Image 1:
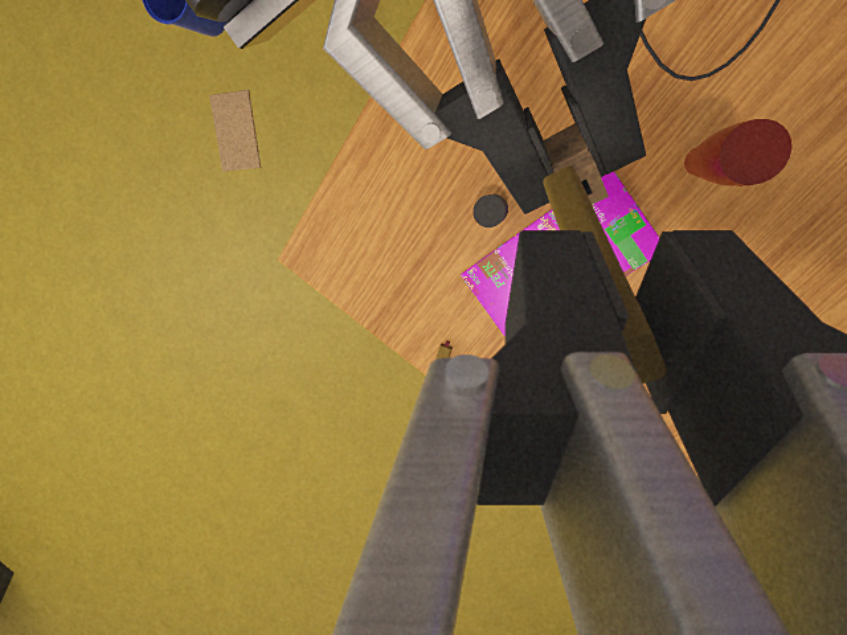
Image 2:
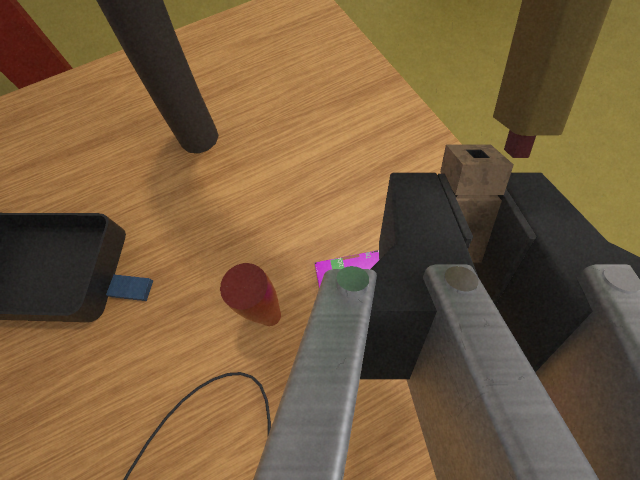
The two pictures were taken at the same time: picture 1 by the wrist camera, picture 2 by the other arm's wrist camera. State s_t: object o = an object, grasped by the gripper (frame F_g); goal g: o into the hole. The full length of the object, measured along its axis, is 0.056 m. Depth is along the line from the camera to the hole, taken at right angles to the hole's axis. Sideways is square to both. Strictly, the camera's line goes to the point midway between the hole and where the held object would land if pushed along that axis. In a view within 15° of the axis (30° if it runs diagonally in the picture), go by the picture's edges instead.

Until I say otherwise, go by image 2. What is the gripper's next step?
Move the object 6.3 mm left and 4.1 mm away from the camera. Then push it straight in.
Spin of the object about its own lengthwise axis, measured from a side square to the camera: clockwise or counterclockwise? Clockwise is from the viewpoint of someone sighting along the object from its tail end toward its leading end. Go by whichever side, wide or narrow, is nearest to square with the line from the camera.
counterclockwise
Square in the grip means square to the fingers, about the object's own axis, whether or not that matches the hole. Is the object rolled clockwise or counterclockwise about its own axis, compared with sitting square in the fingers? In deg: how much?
counterclockwise, 31 degrees
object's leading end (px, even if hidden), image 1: (560, 180)
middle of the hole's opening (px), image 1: (583, 189)
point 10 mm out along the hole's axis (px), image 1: (592, 211)
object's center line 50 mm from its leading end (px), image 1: (623, 332)
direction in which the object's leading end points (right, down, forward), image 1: [0.01, -0.70, 0.72]
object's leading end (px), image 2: (515, 154)
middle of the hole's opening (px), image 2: (477, 153)
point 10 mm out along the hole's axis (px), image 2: (492, 99)
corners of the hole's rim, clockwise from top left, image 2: (466, 149), (481, 149), (489, 157), (474, 157)
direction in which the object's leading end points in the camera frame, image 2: [0.02, 0.82, 0.57]
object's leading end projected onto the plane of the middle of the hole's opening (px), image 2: (511, 167)
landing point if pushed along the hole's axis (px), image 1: (559, 175)
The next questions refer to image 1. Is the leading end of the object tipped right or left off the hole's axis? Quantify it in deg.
left, 1 degree
